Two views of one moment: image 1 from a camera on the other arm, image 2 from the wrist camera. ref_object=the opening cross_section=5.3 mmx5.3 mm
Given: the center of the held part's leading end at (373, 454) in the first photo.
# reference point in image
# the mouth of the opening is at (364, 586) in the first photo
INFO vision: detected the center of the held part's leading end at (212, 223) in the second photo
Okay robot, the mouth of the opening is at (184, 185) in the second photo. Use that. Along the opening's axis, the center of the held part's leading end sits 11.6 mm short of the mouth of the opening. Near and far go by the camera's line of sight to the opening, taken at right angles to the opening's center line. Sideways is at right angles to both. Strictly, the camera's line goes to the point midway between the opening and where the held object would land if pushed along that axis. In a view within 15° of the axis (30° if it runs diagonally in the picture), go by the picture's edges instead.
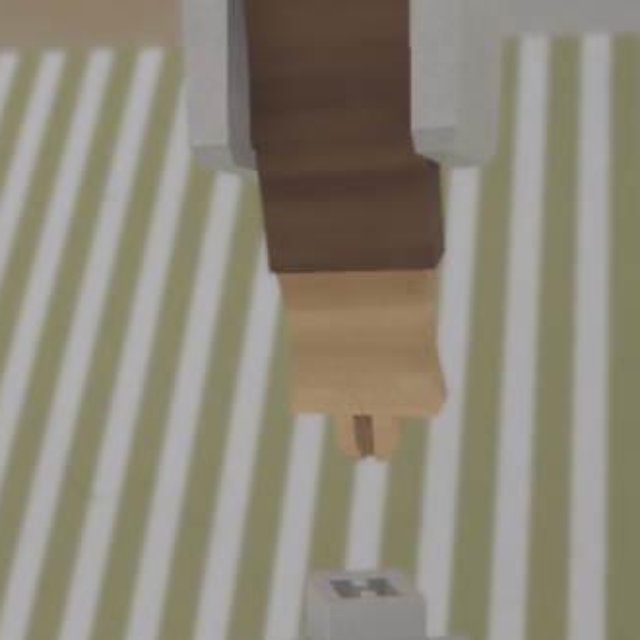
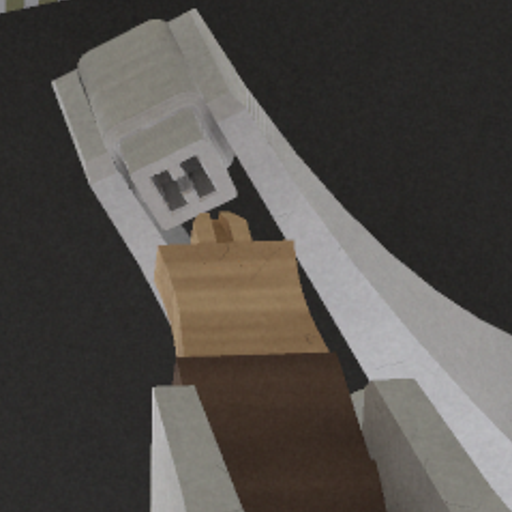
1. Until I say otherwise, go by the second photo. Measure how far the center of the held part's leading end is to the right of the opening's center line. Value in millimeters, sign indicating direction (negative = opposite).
1.2
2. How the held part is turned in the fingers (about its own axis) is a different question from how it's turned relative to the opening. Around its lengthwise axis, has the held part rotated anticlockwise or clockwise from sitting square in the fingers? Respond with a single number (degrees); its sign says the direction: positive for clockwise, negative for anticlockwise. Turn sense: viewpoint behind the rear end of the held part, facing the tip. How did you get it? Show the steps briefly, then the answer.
Across its tip, its midline runs from (197, 223) to (228, 222)
Square in the fingers, that would run from (197, 223) to (228, 222)
So it's rolled about 0°
Final answer: 0
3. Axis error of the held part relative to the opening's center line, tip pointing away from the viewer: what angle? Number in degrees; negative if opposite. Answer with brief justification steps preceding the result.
If it were straight, the held part would be seen about 39° from end-on
It's seen about 48° from end-on
Its rear end leans 48 - 39 = 9° away from the viewer, so its tip points toward the viewer
Final answer: -9
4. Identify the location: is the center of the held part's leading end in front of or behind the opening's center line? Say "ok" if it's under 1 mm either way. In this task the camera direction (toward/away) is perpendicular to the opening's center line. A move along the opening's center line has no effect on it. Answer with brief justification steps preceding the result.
The second photo: tip at (212, 223), opening at (184, 185)
The first photo: tip at (373, 454), opening at (364, 586)
Let g be the gap along the axis, d the offset away from the second photo's camera, and s the offset to the right in the second photo
s ≈ 1.2 mm
In the second photo it looks 4.4 mm out along the axis: 0.61 g + 0.79 d = 4.4
In the first photo it looks 12.1 mm out along the axis: 0.94 g - 0.33 d + 0.04 s = 12.1
Solving: g = 11.6 mm, d = -3.4 mm
Final answer: in front
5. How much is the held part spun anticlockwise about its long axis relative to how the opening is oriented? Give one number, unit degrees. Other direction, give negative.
-28
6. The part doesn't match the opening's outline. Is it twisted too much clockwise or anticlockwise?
clockwise
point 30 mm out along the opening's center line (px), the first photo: (363, 261)
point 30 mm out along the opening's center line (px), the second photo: (261, 376)
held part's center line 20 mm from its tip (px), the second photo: (256, 385)
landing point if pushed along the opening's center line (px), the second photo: (185, 157)
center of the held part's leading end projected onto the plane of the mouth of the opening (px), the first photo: (373, 573)
